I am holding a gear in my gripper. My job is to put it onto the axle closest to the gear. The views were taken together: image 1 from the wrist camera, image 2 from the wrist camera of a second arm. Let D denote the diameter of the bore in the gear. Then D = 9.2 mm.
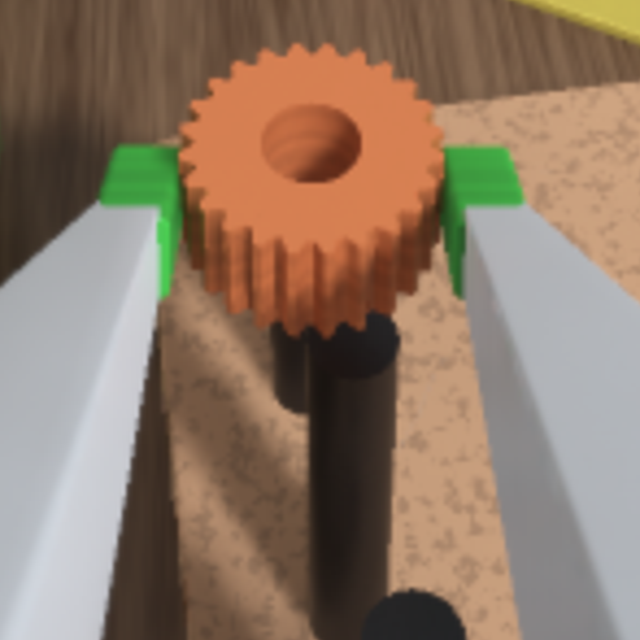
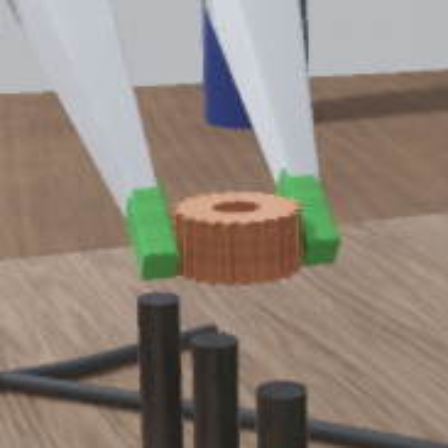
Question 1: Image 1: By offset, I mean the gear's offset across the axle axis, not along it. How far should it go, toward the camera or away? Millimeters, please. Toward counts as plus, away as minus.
+2 mm
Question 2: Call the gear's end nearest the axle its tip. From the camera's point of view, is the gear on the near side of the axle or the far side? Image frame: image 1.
The far side.
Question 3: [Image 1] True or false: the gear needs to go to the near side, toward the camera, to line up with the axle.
True
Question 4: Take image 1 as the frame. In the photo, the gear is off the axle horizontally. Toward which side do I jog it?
The right side
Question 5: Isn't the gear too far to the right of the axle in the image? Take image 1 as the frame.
No
